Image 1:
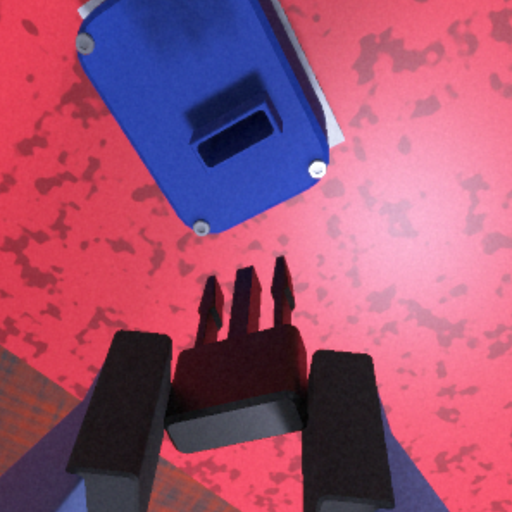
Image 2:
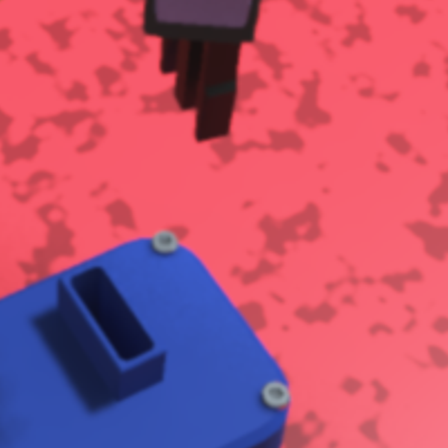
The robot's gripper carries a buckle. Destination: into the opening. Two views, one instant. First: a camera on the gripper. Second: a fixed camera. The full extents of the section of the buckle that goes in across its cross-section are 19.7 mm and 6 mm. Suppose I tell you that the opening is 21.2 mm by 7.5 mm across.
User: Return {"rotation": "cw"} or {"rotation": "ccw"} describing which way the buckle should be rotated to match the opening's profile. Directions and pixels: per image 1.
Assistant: {"rotation": "ccw"}

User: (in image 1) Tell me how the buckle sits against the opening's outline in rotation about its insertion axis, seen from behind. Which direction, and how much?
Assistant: Clockwise, 10 degrees

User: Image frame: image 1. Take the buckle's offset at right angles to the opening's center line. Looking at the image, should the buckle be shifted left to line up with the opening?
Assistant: Yes

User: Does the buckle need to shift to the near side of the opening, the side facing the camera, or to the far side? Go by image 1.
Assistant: near

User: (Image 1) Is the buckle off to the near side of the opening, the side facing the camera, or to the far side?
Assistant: far

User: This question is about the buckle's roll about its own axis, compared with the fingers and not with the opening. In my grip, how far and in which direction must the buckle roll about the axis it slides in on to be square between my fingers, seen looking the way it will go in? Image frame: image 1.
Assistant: 24° clockwise
